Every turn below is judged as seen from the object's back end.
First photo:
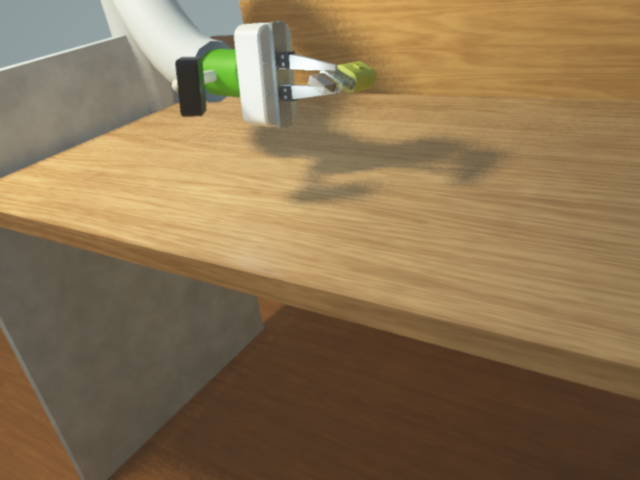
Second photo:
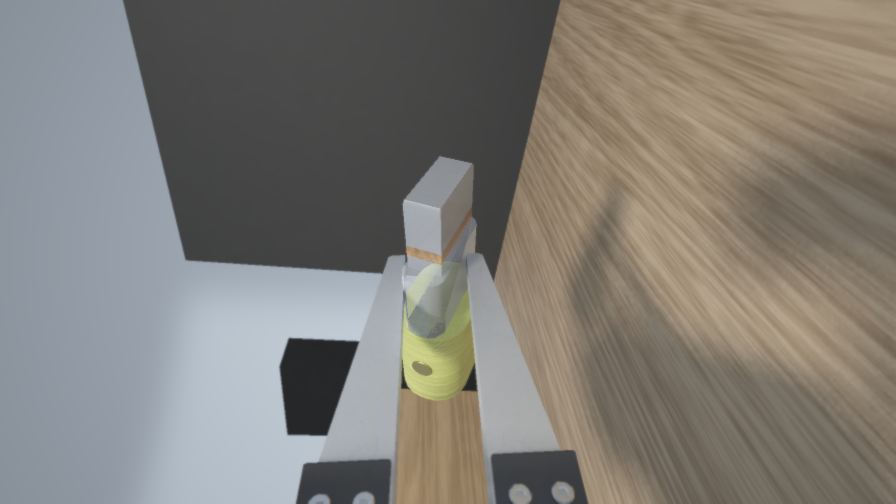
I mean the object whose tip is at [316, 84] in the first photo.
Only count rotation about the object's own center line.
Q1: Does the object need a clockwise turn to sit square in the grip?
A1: yes
